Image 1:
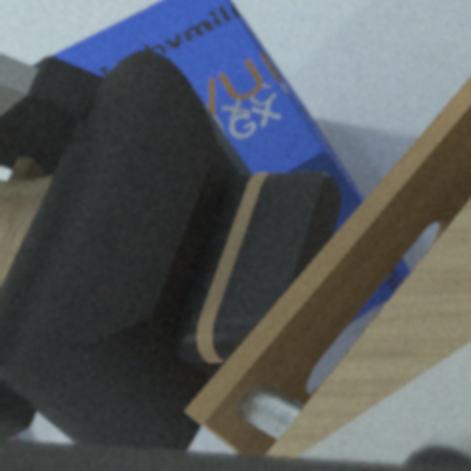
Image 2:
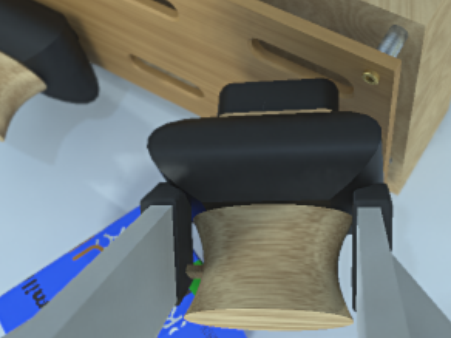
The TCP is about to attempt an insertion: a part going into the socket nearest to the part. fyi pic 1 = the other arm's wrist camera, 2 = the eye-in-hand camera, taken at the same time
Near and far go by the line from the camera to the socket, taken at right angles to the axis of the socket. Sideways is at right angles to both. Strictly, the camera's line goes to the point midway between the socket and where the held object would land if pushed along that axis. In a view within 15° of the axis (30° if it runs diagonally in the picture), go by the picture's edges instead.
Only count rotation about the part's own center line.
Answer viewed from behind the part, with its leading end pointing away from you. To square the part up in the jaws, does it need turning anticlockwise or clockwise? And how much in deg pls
Clockwise, 4°

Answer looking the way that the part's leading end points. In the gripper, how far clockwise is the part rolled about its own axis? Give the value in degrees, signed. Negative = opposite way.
-4
